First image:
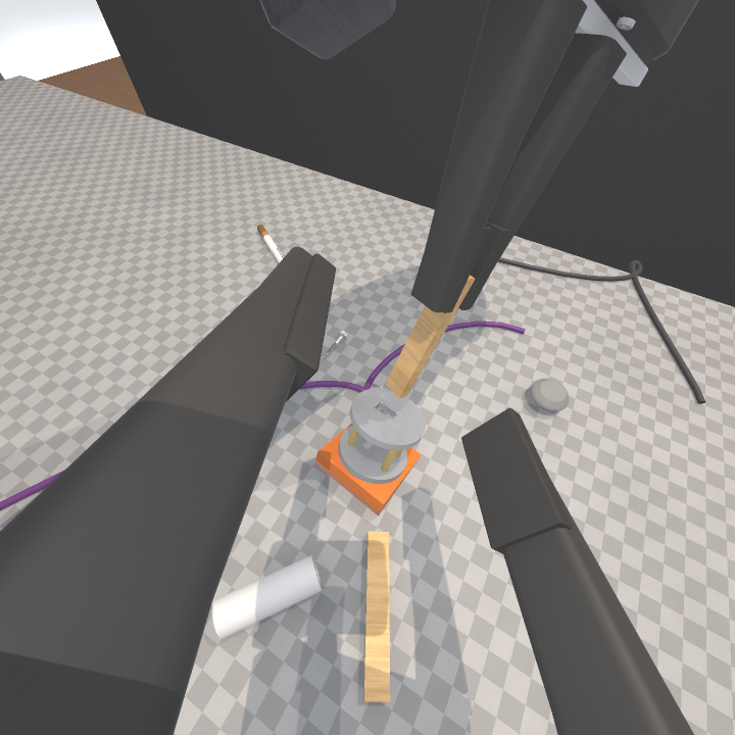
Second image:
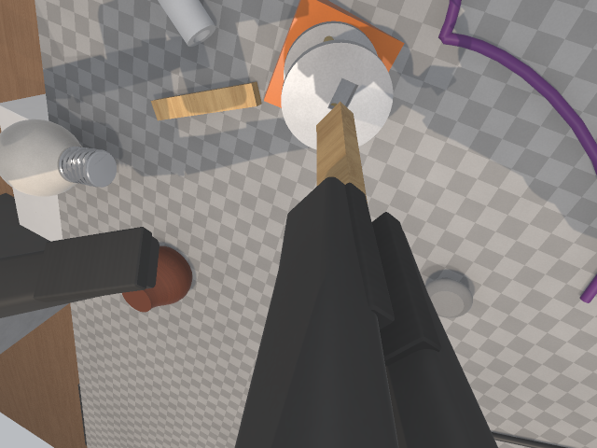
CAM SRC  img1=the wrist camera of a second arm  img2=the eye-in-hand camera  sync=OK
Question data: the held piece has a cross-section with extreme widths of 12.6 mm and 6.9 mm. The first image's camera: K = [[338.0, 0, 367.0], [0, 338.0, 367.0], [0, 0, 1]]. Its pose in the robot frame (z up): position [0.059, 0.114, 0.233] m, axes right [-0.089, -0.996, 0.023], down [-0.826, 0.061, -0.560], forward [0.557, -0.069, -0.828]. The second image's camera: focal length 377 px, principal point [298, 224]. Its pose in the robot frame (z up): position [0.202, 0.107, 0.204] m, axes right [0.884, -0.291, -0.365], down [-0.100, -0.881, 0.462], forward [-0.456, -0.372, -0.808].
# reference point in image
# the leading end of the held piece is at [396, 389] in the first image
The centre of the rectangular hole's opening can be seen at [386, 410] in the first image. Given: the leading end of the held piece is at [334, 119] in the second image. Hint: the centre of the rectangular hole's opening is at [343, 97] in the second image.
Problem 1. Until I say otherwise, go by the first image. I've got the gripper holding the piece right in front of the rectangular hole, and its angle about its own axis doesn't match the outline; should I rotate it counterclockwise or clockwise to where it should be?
Rotate it 18° counterclockwise.
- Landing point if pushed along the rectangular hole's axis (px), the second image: [330, 97]
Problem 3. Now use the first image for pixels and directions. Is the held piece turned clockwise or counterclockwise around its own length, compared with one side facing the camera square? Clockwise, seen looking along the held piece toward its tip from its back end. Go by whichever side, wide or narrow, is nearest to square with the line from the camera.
Clockwise
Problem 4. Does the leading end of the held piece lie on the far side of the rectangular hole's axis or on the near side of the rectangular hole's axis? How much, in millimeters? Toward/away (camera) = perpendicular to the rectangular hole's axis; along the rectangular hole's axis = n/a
Near side, 5.1 mm
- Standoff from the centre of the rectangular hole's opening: 21.7 mm
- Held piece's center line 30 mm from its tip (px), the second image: [338, 164]
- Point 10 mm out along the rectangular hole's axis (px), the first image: [391, 398]
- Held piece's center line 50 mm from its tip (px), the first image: [435, 317]
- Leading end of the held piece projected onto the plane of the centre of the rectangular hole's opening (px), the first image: [385, 415]
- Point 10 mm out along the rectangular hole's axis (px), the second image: [345, 106]
